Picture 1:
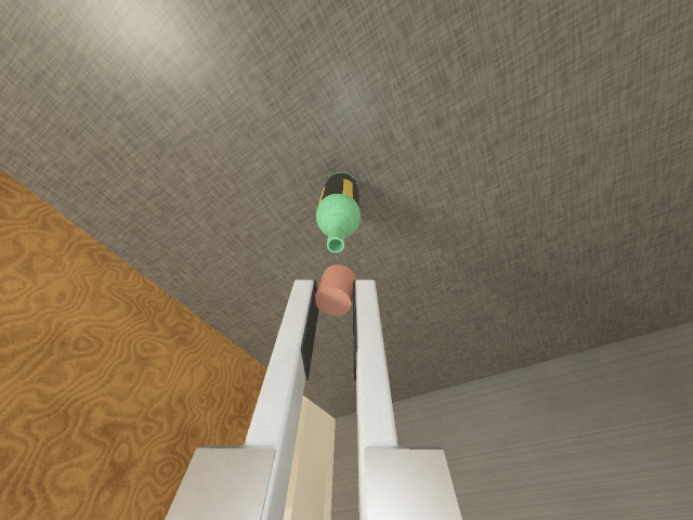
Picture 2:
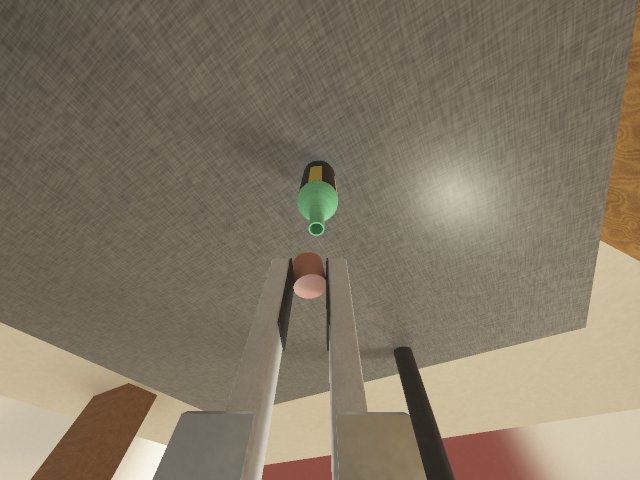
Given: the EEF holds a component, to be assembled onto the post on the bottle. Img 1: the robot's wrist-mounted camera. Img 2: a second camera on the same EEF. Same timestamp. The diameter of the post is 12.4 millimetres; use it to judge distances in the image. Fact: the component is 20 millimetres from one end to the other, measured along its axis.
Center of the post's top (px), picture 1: (335, 245)
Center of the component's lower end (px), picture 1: (339, 278)
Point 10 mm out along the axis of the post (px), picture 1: (334, 252)
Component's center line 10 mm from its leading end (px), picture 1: (336, 289)
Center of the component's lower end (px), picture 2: (307, 264)
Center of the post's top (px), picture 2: (316, 229)
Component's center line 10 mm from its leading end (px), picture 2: (309, 275)
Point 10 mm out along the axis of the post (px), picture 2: (315, 236)
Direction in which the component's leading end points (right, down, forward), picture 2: [-0.14, -0.56, 0.81]
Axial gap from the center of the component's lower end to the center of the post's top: 39.8 mm
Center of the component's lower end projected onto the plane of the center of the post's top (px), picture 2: (310, 230)
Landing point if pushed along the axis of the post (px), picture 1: (341, 243)

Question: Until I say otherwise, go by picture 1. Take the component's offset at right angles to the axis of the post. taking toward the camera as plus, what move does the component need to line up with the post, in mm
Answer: -2.0 mm

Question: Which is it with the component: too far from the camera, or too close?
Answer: Too close to the camera, 2.0 mm.

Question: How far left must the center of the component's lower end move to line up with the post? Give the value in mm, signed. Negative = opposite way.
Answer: +4.2

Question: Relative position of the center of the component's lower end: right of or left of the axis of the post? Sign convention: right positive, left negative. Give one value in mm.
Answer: +4.2
